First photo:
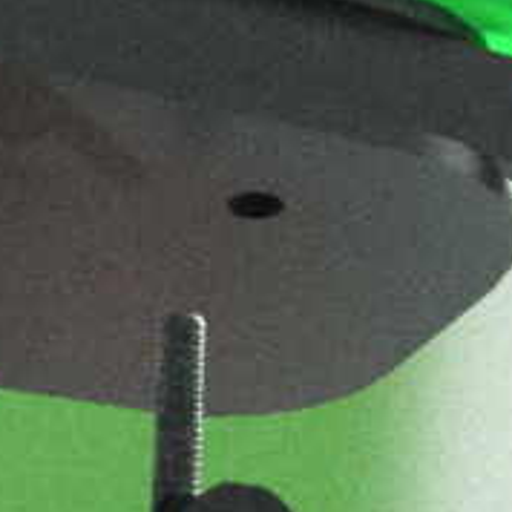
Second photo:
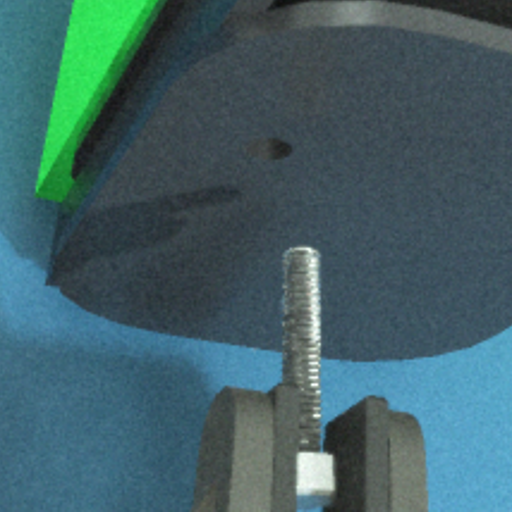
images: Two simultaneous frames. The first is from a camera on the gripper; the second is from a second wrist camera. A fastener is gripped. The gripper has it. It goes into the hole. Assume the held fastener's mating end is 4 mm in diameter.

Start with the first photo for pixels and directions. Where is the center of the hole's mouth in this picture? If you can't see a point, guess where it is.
[255, 205]
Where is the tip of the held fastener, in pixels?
[182, 320]
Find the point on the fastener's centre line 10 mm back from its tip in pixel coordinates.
[177, 442]
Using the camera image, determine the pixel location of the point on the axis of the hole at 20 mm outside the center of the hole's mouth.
[252, 439]
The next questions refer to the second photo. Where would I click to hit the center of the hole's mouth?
[268, 149]
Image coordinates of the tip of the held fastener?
[300, 254]
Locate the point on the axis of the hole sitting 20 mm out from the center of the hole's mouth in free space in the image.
[256, 341]
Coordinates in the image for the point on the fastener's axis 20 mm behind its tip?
[301, 460]
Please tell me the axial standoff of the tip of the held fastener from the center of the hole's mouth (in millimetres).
8.8 mm
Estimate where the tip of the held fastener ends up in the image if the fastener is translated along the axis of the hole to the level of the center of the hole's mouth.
[304, 176]
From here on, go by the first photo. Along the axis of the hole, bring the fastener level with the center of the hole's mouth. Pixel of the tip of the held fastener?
[186, 225]
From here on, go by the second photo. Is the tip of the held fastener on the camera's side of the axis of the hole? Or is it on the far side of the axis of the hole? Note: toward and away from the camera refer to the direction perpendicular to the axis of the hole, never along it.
Far side
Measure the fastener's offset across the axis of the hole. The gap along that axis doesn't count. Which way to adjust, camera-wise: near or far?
Near.
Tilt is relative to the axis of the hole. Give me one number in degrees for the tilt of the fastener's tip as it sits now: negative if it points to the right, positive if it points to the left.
+3°
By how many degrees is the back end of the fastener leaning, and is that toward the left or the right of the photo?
3°, toward the right.
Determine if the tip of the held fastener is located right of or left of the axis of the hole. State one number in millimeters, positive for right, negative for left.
3.9
